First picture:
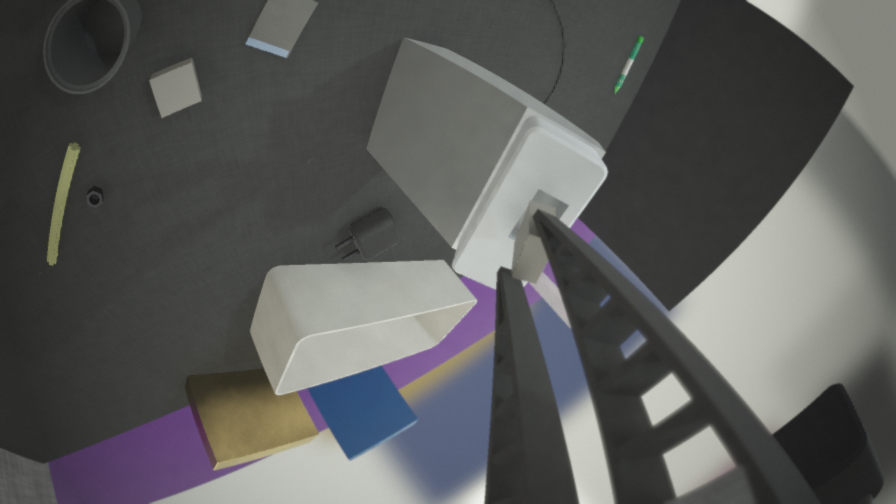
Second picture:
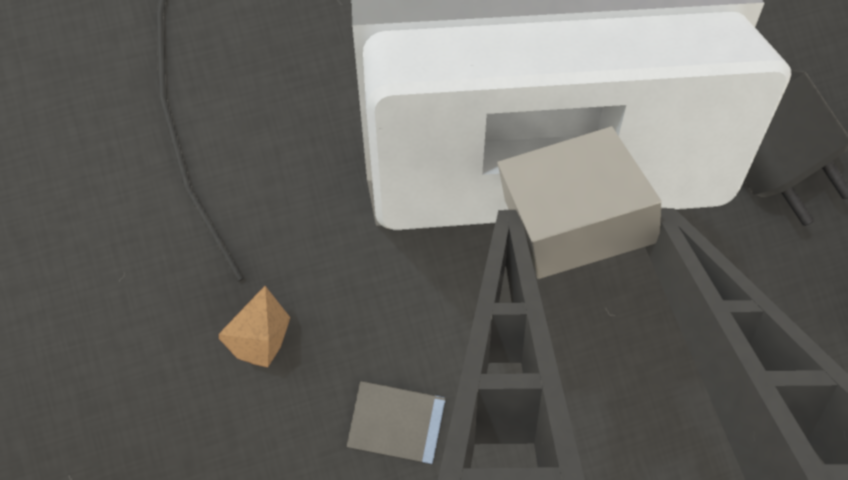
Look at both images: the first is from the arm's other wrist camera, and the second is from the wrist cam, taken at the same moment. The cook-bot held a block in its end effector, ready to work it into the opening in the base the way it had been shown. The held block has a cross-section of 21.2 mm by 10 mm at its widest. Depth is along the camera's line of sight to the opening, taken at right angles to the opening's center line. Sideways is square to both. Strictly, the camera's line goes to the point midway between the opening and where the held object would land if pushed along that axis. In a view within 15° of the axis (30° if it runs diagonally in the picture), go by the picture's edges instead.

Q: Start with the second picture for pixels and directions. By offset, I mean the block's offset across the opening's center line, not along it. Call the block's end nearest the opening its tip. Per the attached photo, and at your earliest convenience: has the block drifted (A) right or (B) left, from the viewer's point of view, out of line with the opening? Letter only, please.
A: B
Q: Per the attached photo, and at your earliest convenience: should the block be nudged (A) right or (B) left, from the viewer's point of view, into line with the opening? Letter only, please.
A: A
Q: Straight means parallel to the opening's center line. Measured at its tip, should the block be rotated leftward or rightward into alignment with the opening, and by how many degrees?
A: Rightward, 5.4°
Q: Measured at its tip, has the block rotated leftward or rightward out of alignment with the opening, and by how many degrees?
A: Leftward, 5.4°
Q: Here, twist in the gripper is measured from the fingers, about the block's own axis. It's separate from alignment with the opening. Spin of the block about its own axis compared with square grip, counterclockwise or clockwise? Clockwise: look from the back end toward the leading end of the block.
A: counterclockwise
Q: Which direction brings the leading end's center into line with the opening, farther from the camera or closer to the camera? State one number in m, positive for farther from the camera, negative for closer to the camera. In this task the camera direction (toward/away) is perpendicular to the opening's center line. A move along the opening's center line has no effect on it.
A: -0.0018
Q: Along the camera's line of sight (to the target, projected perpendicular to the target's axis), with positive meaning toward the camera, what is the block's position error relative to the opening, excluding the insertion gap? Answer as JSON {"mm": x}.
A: {"mm": -1.8}
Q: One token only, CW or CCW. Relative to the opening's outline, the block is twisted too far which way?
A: CCW
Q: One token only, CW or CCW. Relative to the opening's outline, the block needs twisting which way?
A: CW
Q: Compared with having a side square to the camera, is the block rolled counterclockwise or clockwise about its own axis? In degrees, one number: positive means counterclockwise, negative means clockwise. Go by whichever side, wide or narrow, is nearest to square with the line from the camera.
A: -15.6
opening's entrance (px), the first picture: (537, 221)
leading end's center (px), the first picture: (533, 225)
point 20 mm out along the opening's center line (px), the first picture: (539, 250)
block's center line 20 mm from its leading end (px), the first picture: (532, 260)
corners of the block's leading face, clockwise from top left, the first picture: (529, 200), (555, 207), (537, 248), (514, 241)
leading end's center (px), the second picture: (556, 164)
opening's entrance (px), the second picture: (551, 141)
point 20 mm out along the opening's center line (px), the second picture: (579, 215)
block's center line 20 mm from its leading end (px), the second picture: (597, 240)
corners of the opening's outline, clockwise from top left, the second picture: (486, 113), (626, 104), (611, 165), (482, 174)
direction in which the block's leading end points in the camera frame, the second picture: [-0.19, -0.70, 0.68]
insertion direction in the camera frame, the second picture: [-0.09, -0.72, 0.69]
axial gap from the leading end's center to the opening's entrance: 0.0044 m
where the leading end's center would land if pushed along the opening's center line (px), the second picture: (550, 149)
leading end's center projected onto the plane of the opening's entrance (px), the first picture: (533, 219)
